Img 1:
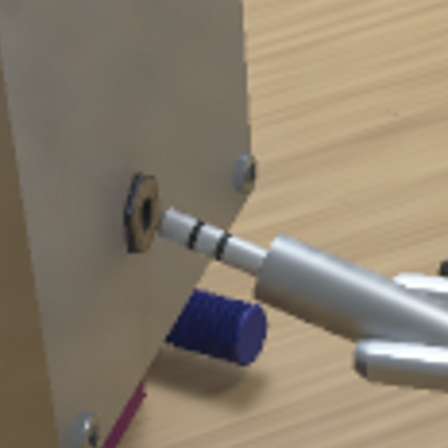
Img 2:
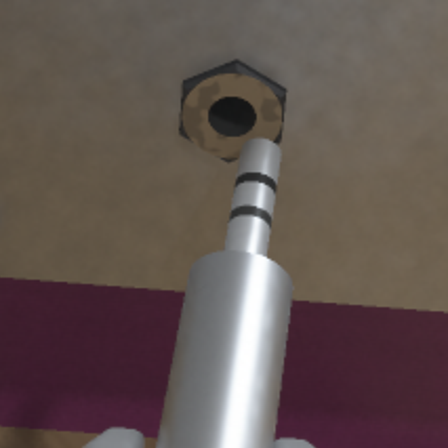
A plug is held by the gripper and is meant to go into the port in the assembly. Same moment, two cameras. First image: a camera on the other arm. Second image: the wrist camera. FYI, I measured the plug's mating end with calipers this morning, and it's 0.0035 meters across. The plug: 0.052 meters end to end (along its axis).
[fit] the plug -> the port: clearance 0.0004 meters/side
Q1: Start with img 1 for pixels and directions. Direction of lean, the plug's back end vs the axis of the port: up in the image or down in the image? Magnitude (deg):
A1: 17° down
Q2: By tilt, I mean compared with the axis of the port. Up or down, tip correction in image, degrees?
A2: Down 17°
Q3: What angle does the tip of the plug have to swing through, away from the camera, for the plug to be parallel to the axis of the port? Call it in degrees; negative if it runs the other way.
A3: 5
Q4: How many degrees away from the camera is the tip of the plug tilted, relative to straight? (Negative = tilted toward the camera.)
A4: -5°
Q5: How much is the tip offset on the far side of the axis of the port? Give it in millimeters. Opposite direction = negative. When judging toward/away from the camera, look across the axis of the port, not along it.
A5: 3.7
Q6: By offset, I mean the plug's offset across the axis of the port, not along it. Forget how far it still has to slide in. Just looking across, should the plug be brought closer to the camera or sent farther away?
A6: closer
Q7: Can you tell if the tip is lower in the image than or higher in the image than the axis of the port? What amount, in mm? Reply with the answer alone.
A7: 0.6 mm lower
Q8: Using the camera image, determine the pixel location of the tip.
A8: x=161, y=220
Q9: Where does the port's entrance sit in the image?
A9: x=146, y=214
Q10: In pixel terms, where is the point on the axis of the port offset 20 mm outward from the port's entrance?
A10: x=311, y=230
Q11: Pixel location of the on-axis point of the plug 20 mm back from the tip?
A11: x=314, y=286
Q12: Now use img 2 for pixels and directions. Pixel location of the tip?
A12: x=262, y=147
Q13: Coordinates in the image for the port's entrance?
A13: x=232, y=116
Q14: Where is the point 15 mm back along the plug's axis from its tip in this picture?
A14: x=239, y=292
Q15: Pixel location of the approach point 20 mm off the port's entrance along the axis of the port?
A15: x=223, y=264
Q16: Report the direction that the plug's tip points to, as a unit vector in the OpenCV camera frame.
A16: [0.13, -0.68, 0.73]
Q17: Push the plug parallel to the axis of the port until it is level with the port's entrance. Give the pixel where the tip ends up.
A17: x=262, y=142
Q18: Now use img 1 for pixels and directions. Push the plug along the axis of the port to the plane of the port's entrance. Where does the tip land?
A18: x=156, y=220
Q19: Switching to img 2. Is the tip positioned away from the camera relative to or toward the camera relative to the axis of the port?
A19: away
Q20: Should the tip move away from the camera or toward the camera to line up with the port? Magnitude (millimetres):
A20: 2.5 mm toward
